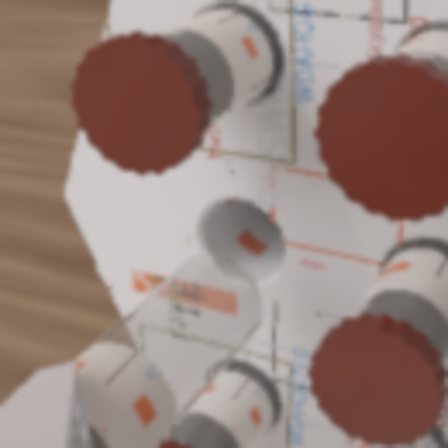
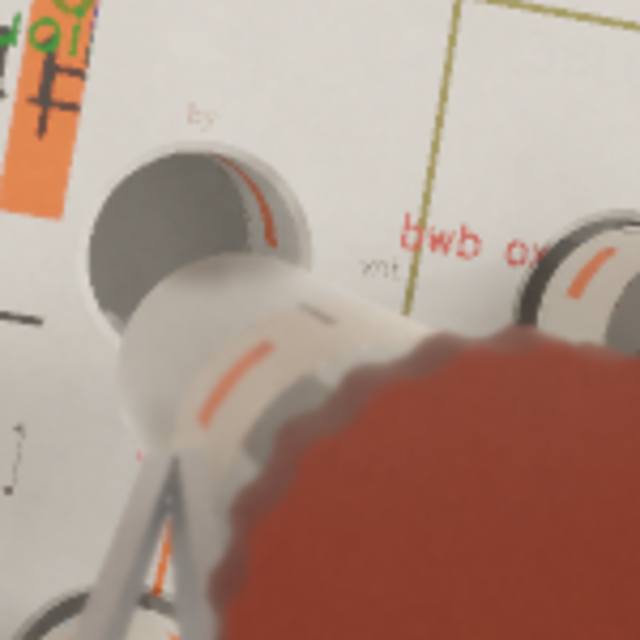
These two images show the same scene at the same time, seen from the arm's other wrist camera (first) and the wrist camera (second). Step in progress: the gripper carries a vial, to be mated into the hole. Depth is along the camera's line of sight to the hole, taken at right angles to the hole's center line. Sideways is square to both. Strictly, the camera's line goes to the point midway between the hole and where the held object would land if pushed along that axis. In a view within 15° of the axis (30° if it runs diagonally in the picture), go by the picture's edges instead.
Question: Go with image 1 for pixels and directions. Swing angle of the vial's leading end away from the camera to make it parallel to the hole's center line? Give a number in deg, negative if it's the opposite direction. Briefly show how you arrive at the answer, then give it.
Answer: If it were straight, the vial would be seen about 40° from end-on
It's seen about 40° from end-on
Its rear end leans 40 - 40 = 0°
Final answer: 0
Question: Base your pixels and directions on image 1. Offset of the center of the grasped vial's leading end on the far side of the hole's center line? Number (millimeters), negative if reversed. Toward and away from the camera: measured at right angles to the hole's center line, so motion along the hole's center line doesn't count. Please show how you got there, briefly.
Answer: Leading end at (219,297), hole at (241,243)
Gap along the axis ≈ 27.8 mm
Pushed straight in, it lands at (269,245)
Its miss has a component of 18.2 px toward the camera
Scale that way ≈ 3.19 px/mm
Offset = 18.2 / 3.19 = 5.7 mm
Final answer: -5.7
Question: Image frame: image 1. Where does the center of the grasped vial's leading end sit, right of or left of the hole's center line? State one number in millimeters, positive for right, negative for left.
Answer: 5.4
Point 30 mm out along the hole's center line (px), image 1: (184,298)
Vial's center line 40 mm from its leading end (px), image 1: (124,395)
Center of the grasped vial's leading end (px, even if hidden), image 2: (234,371)
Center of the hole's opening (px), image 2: (196,259)
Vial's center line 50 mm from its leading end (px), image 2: (365,494)
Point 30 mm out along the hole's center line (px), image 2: (243,289)
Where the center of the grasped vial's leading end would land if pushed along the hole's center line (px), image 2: (192,331)
